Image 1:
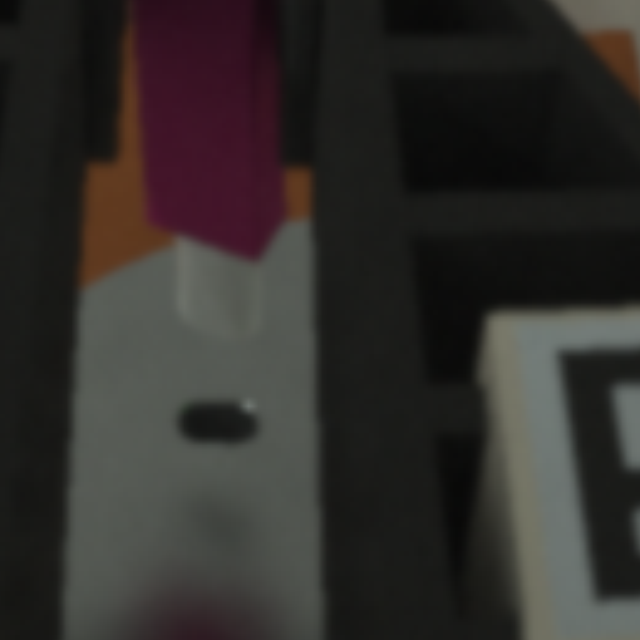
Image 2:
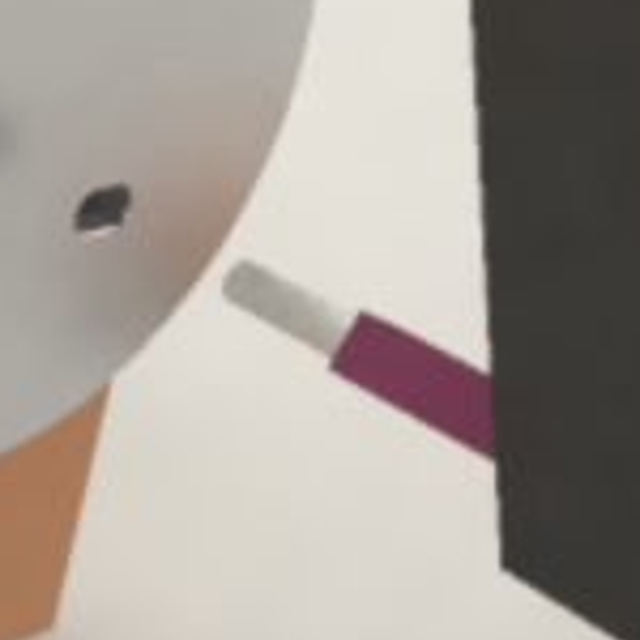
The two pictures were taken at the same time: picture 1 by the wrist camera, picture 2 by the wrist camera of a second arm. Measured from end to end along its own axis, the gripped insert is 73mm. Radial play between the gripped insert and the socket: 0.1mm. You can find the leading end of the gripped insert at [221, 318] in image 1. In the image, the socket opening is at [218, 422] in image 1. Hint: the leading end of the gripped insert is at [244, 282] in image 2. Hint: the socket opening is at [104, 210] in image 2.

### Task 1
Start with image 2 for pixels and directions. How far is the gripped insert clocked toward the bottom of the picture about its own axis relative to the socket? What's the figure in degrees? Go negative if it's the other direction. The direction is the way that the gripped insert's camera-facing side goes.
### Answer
-26
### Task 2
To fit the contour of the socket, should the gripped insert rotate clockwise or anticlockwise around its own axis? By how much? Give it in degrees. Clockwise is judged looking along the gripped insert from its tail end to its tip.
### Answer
26° anticlockwise
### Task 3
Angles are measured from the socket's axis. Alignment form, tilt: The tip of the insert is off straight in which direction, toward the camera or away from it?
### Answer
The tip is off straight by 2° toward the camera.
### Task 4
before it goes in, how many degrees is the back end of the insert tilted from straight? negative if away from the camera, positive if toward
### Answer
-2°
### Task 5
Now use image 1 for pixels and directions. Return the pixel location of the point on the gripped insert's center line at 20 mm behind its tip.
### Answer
[213, 150]
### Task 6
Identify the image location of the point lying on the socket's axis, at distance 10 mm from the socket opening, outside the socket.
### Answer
[220, 355]
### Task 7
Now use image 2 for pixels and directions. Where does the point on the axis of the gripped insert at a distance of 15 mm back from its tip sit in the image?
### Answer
[397, 366]
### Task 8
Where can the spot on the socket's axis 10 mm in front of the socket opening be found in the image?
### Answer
[189, 258]
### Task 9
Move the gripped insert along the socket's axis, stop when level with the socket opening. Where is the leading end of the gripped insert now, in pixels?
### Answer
[105, 204]
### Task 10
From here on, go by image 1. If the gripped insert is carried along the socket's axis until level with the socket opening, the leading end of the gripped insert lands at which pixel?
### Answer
[218, 427]
